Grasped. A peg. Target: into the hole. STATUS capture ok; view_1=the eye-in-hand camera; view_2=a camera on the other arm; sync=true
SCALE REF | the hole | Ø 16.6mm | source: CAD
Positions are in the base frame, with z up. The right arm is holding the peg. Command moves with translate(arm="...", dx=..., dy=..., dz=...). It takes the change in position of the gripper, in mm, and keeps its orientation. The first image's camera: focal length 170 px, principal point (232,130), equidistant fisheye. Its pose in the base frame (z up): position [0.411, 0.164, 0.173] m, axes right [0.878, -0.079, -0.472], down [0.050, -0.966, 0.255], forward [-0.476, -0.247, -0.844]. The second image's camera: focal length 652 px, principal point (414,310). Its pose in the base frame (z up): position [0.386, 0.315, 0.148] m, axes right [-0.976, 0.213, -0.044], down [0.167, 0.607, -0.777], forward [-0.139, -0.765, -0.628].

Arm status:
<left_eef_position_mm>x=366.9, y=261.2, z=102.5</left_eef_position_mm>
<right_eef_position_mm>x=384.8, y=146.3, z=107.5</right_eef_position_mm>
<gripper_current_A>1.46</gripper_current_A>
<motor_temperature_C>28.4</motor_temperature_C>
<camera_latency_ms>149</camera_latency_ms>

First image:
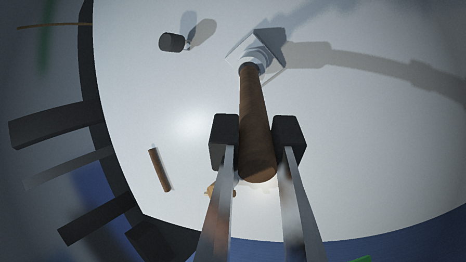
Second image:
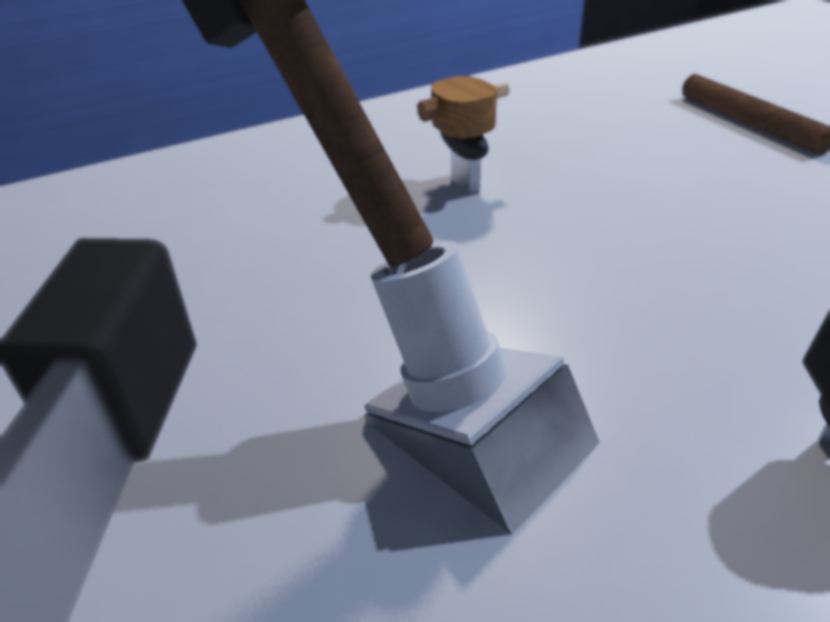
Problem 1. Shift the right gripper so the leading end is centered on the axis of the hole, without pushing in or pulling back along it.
translate(arm="right", dx=0.3, dy=0.9, dz=0.3)
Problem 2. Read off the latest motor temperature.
28.4 C
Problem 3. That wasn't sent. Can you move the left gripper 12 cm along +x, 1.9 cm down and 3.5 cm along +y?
translate(arm="left", dx=120.0, dy=35.0, dz=-19.0)
